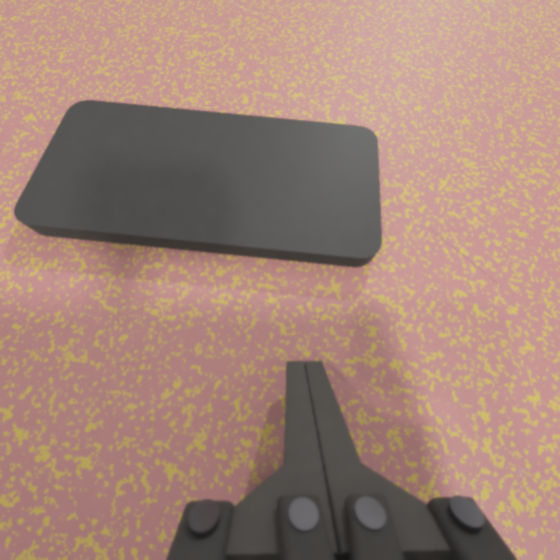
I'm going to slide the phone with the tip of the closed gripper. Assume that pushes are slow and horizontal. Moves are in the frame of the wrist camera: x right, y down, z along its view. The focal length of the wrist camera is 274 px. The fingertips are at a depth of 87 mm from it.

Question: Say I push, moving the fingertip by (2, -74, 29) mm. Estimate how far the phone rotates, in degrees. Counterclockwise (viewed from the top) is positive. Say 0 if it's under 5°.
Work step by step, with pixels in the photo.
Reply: The push goes from (303, 376) to (303, 177).
In the photo, it goes mostly up.
The center of mass is at (212, 177).
The push's line passes right of the center of mass.
Pushing up, right of the center of mass, turns it counterclockwise.
Answer: 25
